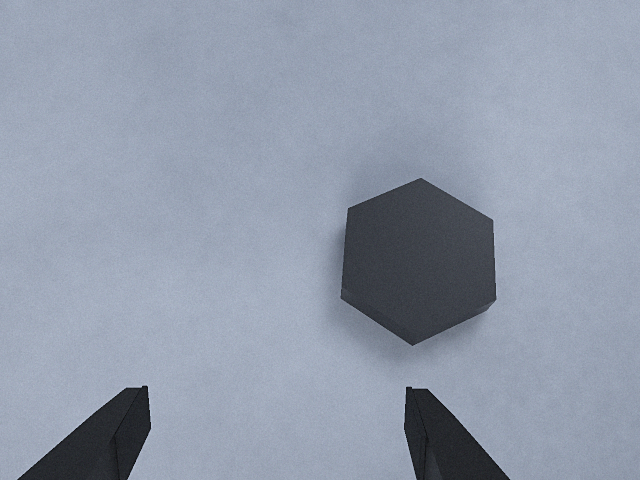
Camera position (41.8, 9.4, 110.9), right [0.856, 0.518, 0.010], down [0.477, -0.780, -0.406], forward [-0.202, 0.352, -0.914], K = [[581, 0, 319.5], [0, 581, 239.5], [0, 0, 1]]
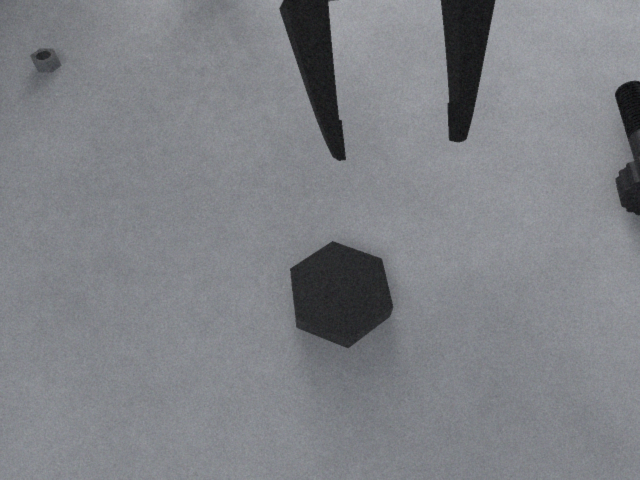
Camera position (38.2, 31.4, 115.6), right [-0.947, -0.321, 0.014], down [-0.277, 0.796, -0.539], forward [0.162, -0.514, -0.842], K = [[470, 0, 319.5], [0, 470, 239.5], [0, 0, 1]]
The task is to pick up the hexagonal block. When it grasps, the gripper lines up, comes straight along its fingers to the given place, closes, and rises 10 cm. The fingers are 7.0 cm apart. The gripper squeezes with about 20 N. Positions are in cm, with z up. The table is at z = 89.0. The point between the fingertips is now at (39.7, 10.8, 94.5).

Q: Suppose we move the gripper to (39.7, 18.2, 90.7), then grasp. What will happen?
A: A finger hits the hexagonal block on the way in.

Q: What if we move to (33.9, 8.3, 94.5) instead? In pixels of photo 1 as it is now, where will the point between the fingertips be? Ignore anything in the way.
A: (54, 374)

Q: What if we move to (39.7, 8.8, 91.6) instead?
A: (248, 476)

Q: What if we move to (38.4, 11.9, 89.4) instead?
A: (271, 381)

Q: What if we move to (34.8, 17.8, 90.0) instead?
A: (274, 205)
